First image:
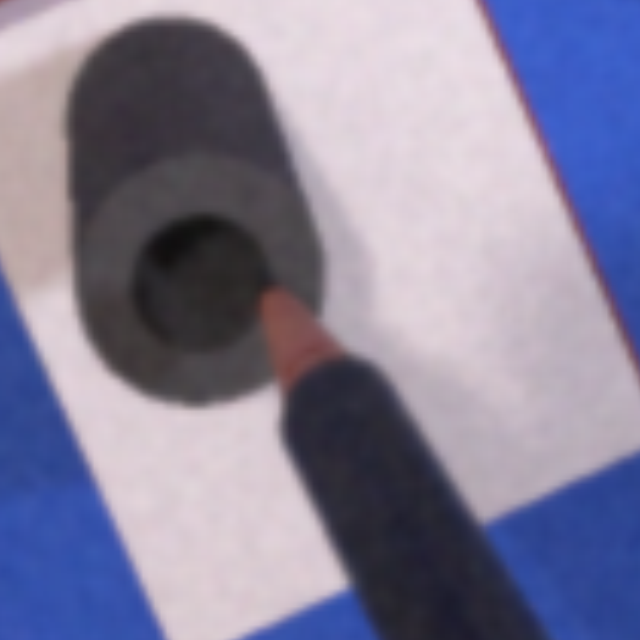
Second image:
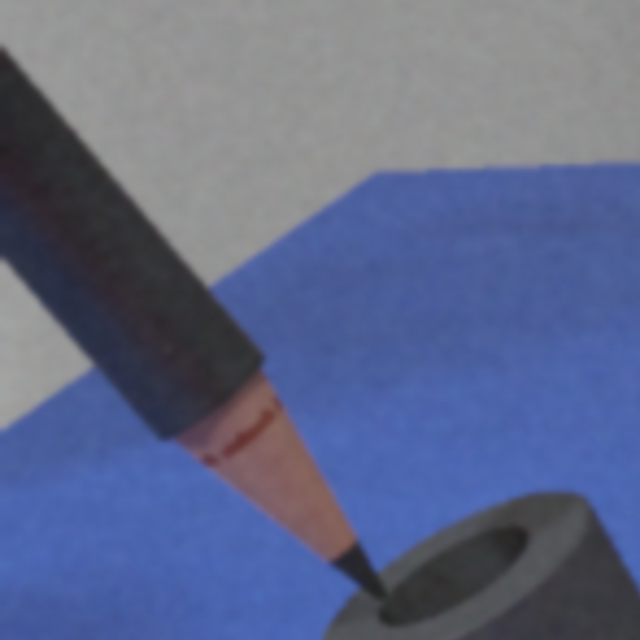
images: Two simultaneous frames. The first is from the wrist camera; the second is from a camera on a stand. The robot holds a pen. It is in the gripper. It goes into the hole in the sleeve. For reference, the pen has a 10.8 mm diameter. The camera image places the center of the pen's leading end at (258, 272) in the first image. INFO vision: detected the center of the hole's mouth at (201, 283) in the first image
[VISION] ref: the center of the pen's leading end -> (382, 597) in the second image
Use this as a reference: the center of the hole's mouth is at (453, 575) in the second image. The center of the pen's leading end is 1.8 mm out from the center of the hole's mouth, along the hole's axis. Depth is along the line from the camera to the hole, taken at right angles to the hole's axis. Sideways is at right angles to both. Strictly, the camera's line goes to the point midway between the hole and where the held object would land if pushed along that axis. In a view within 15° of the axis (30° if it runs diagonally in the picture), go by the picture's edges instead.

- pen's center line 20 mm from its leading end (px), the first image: (328, 398)
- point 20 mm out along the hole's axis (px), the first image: (225, 406)
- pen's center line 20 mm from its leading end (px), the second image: (231, 419)
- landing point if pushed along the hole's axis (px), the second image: (393, 614)
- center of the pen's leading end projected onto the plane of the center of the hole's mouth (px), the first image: (256, 262)

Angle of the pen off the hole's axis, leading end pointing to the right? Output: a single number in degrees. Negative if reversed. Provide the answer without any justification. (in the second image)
+9

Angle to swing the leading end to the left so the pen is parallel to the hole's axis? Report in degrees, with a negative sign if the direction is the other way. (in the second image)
+9

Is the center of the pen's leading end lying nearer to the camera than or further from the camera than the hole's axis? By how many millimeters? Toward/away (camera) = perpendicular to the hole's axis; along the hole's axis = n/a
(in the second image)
nearer, 1 mm

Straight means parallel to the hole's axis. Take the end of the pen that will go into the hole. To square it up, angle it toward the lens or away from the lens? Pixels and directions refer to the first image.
Away from the lens
